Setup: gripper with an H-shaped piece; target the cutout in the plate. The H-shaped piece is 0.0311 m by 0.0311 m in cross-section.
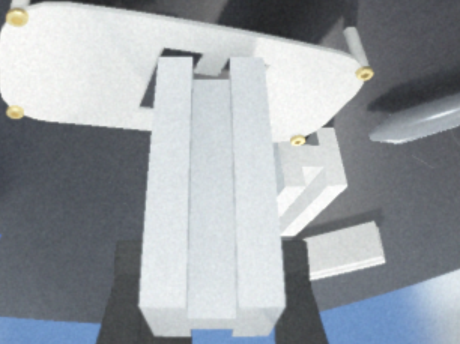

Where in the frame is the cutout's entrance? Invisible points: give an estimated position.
[199, 88]

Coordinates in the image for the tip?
[211, 91]

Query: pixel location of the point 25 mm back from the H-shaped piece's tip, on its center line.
[211, 156]

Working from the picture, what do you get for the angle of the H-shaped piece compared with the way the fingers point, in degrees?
0.0

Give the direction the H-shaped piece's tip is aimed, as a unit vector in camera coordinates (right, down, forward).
[0.00, -0.83, 0.56]

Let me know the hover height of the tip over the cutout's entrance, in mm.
4.5

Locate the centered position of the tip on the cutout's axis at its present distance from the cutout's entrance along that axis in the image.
[200, 100]

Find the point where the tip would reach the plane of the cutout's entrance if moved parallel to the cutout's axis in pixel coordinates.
[209, 80]

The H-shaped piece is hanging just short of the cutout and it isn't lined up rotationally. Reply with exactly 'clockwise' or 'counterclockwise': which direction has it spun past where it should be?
counterclockwise

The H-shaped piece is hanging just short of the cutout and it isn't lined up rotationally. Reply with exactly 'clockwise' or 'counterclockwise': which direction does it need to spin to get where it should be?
clockwise

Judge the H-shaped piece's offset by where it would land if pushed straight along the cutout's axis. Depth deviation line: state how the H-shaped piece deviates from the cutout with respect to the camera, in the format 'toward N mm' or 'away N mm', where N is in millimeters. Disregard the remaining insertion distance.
toward 4.4 mm

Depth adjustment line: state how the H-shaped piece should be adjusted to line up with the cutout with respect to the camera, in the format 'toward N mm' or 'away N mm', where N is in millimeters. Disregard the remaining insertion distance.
away 4.4 mm

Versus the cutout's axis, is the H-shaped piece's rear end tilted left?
yes

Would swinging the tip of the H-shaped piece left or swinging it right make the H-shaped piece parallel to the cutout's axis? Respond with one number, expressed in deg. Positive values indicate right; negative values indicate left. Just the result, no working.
-4.8

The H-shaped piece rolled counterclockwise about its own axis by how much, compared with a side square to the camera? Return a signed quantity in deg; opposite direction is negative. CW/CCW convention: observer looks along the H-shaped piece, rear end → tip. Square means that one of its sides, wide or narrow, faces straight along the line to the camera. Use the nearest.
-0.4

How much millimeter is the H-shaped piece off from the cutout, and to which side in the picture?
3.7 mm to the right

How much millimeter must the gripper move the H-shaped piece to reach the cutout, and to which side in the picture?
3.7 mm to the left

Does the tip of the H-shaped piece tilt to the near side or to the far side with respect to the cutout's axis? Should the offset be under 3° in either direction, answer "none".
far side

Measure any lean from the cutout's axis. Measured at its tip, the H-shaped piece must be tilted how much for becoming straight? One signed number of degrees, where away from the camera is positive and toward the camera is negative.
-6.9°

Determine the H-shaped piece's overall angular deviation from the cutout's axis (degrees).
8.5
